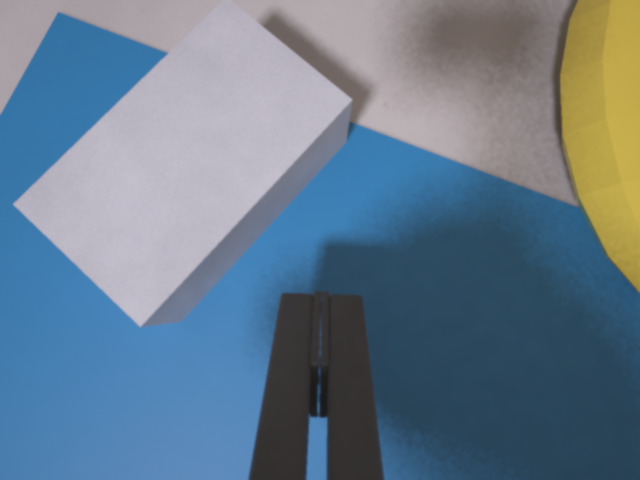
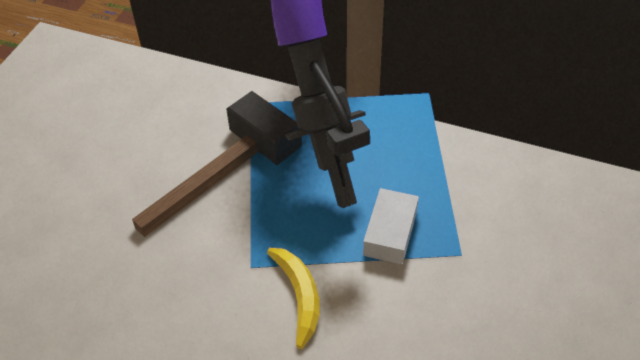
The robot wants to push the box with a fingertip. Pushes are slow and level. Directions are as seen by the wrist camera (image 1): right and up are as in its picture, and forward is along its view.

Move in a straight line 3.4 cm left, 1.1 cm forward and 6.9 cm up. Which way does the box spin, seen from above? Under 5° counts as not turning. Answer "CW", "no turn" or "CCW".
CCW

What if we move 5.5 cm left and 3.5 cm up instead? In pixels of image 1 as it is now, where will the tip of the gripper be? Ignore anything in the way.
(138, 200)

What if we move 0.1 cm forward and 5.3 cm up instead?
(321, 142)
